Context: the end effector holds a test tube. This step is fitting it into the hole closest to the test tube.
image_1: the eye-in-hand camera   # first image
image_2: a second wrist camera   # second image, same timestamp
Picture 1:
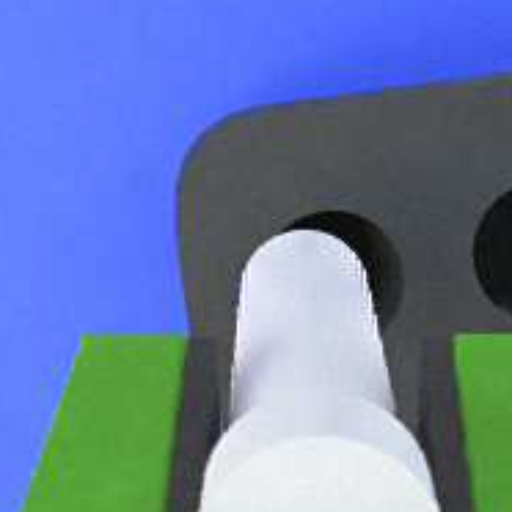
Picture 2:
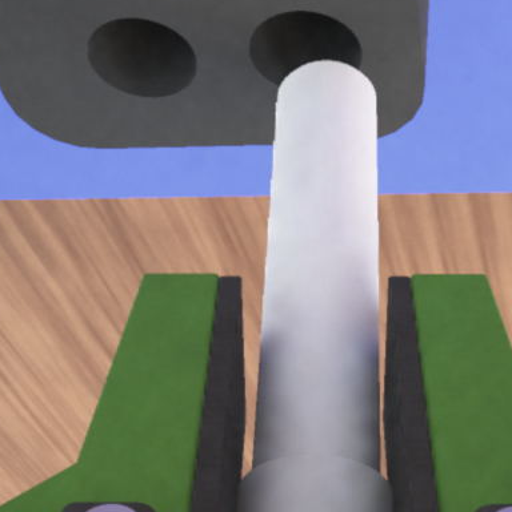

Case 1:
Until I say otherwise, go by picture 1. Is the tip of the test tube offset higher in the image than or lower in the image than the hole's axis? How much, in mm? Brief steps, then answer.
Tip at [304, 290], hole at [332, 282]
Gap along the axis ≈ 6.9 mm
Pushed straight in, it lands at [299, 280]
Its miss has a component of 1.7 px up in the image
Scale that way ≈ 9.86 px/mm
Offset = 1.7 / 9.86 = 0.2 mm
Final answer: 0.2 mm higher
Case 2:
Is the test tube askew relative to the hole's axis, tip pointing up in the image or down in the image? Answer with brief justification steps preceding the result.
Tip at [304, 290]
50 mm back along its center line: [314, 462]
If it were straight, that would be at [362, 387]
The difference has a component of 75.0 px down in the image
At about 14.47 px/mm, that's 75.0 / 14.47 = 5.2 mm
Its rear end leans asin(5.2 / 50) = 6° that way, so its tip points up in the image
Final answer: up
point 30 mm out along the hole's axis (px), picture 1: [365, 328]
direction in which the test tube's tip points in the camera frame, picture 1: [-0.01, -0.24, 0.97]
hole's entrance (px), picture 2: [305, 53]
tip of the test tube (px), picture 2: [326, 95]
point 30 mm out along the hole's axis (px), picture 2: [280, 241]
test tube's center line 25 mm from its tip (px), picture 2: [322, 243]
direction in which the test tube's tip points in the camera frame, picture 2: [0.04, -0.74, 0.67]
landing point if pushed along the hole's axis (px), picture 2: [331, 55]
